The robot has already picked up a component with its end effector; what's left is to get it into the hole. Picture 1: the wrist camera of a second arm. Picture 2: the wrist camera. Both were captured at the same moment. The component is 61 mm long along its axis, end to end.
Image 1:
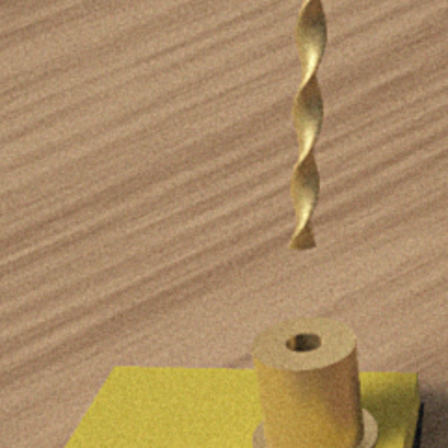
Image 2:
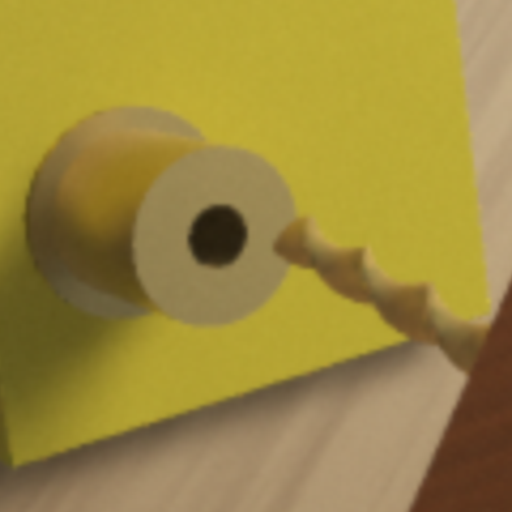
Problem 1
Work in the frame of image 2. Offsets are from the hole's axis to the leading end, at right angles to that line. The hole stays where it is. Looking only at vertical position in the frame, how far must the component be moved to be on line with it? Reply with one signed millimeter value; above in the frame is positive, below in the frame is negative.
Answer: -1.7 mm
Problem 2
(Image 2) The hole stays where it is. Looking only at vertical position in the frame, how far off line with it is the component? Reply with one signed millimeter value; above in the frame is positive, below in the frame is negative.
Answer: +1.7 mm
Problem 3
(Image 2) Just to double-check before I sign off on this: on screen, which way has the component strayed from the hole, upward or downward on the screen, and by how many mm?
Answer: Upward, 1.7 mm
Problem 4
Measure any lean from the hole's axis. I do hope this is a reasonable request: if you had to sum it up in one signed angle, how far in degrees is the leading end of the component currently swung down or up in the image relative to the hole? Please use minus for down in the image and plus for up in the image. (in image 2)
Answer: +7°
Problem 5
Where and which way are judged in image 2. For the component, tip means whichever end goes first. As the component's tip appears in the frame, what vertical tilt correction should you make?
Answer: Tip tilted down
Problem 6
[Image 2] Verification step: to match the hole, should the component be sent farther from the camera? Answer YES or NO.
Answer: YES
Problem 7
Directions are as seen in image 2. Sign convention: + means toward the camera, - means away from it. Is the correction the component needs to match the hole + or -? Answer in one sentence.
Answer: The correction is -.
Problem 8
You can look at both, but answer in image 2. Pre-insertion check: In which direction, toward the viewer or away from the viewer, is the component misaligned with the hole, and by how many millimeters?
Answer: Toward the viewer, 3.1 mm
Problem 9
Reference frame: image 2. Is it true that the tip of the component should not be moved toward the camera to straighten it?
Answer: No
